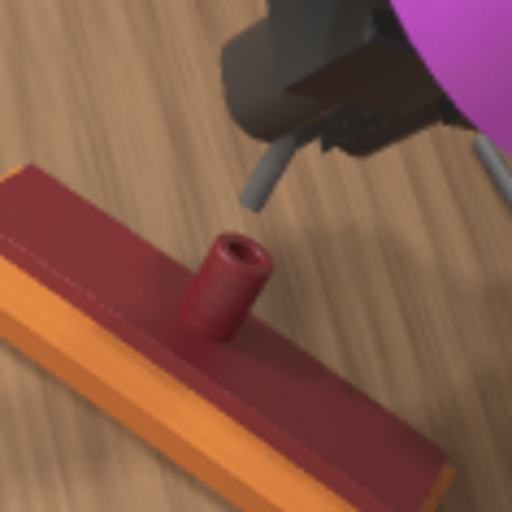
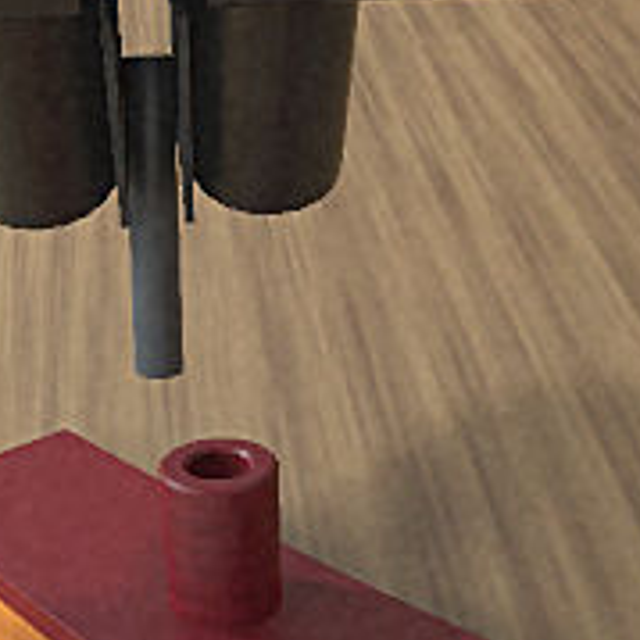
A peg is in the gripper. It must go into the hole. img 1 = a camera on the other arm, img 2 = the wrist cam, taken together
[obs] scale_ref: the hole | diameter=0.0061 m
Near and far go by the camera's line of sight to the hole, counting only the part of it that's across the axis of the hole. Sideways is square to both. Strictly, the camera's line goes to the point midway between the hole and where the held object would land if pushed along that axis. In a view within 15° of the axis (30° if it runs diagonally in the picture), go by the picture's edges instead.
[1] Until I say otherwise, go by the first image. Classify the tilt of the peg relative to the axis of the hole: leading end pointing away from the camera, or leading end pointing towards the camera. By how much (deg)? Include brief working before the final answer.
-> If it were straight, the peg would be seen about 64° from end-on
It's seen about 66° from end-on
Its back end leans 66 - 64 = 2° away from the camera, so its leading end points towards the camera
Final answer: towards, 2 degrees
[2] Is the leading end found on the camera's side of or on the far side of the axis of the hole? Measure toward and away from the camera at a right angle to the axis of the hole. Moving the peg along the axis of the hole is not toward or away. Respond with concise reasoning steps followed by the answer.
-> The first image: leading end at [250, 203], hole at [246, 252]
The second image: leading end at [159, 370], hole at [218, 462]
Let g be the gap along the axis, d the offset away from the first image's camera, and s the offset to the right in the first image
s ≈ -3.6 mm
In the first image it looks 7.4 mm out along the axis: 0.88 g + 0.47 d = 7.4
In the second image it looks -4.9 mm across the axis (right is positive): 0.65 d + 0.76 s = -4.9
Solving: g = 10.2 mm, d = -3.3 mm
Final answer: camera's side
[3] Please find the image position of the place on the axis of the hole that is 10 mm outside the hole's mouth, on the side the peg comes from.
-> [272, 207]
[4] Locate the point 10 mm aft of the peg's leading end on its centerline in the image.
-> [277, 156]
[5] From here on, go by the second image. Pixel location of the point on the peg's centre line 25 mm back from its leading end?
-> [150, 101]
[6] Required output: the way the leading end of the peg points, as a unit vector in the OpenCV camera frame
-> [0.02, 0.99, 0.16]
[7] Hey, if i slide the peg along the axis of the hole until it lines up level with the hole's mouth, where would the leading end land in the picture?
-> [166, 466]
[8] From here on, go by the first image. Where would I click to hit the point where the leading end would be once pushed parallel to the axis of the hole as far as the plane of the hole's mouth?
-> [223, 250]
